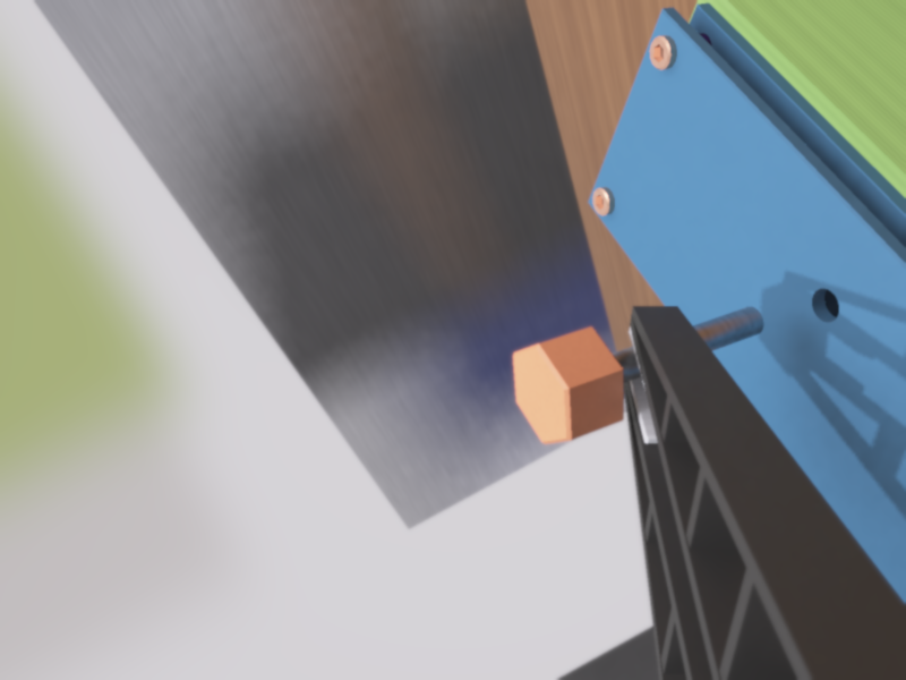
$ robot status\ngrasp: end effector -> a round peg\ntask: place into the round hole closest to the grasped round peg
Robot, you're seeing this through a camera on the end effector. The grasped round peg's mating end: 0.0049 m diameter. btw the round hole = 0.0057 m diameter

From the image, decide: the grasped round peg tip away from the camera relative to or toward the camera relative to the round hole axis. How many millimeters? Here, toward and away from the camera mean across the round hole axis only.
Away, 6 mm

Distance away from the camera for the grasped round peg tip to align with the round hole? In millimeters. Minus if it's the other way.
-6

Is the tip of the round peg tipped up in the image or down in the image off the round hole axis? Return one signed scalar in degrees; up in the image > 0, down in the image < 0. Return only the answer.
+2.3

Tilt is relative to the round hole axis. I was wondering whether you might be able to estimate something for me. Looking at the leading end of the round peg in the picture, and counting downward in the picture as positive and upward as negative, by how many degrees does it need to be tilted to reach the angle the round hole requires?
+2.3°

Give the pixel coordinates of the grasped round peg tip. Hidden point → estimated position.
(752, 320)

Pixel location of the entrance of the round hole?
(825, 305)

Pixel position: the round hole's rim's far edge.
(812, 309)

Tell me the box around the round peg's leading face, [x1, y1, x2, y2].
[742, 306, 763, 334]

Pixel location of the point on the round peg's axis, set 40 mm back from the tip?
(548, 393)

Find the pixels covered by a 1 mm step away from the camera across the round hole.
4.6

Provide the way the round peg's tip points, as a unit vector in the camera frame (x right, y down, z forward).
[0.88, -0.27, 0.39]

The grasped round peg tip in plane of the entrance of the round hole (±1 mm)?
No

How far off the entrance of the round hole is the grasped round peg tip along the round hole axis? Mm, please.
10 mm

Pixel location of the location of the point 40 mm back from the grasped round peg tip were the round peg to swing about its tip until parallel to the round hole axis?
(544, 382)
